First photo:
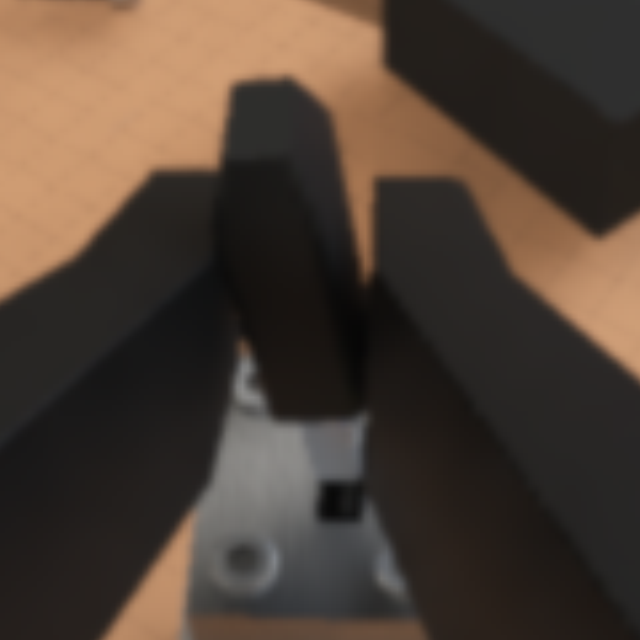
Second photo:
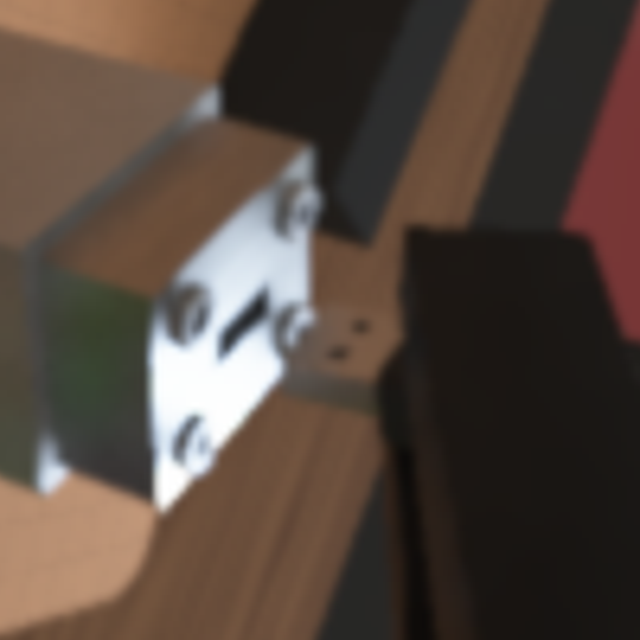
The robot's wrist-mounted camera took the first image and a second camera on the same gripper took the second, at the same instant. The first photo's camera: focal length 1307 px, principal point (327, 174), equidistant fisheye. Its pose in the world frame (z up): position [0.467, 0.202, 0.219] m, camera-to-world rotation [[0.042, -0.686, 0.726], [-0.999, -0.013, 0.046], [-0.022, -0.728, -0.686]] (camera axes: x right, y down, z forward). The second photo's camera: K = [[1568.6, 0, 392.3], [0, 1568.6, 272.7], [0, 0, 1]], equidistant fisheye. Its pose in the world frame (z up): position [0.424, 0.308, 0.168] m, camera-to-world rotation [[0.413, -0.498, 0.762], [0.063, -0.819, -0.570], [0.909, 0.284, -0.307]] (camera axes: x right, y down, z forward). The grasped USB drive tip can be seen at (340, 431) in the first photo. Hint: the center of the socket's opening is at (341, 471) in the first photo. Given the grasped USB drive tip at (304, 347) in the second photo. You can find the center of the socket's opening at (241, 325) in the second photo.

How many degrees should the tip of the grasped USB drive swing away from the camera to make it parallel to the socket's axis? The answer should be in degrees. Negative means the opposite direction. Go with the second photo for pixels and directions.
-5

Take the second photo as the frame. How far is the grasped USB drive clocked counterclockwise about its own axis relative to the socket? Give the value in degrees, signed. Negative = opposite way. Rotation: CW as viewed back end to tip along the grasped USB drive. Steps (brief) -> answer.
Across its tip, its midline runs from (302, 330) to (305, 364)
Matched to the socket, that would run from (302, 330) to (305, 364)
So it's rolled about 0°
=> 0

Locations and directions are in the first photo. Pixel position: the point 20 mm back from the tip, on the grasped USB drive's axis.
(307, 303)

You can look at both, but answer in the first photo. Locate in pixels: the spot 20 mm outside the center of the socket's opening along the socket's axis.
(338, 354)

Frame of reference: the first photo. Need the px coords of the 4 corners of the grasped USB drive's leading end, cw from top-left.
(320, 386), (363, 383), (360, 479), (315, 482)

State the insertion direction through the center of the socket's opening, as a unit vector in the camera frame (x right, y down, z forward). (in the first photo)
[0.02, 0.73, 0.69]

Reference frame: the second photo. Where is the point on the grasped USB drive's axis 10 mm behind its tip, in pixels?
(388, 366)

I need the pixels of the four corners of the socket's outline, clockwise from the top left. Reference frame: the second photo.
(269, 277), (268, 314), (213, 374), (213, 337)

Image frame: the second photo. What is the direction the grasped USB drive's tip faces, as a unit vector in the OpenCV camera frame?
[-0.91, -0.17, 0.38]

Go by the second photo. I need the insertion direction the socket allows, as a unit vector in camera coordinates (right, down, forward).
[-0.91, -0.28, 0.31]

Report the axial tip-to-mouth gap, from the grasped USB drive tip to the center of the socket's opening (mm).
7.7

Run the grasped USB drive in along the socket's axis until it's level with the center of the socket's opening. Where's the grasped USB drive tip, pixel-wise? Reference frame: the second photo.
(240, 326)

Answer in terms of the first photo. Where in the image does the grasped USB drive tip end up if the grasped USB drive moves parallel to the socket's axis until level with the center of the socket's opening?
(341, 473)
